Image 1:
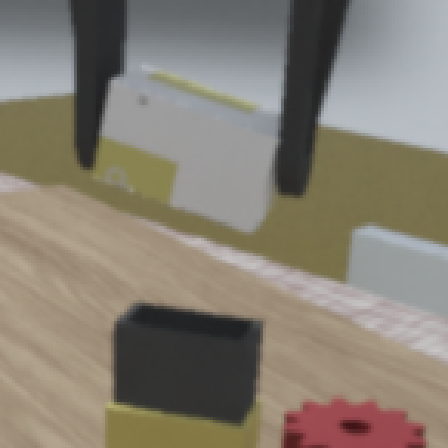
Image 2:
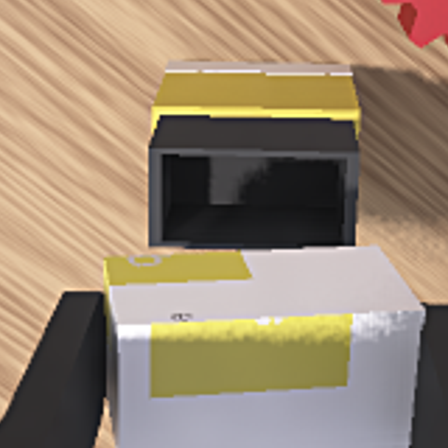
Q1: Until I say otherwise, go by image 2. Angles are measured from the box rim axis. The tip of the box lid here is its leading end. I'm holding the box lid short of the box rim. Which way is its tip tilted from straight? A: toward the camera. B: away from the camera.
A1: A
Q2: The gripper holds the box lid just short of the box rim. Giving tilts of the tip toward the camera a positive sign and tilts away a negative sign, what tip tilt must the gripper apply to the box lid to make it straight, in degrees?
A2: -2°
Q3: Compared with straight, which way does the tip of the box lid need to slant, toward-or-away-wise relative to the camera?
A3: Away from the camera
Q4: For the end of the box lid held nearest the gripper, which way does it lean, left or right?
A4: right
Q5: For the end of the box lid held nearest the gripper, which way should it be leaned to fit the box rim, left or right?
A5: left
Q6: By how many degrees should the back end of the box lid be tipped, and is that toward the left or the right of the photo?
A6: 12°, toward the left.
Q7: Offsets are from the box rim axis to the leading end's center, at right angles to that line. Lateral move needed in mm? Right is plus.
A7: 1 mm
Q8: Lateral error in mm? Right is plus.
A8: -1 mm
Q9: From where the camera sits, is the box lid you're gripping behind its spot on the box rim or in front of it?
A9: Behind
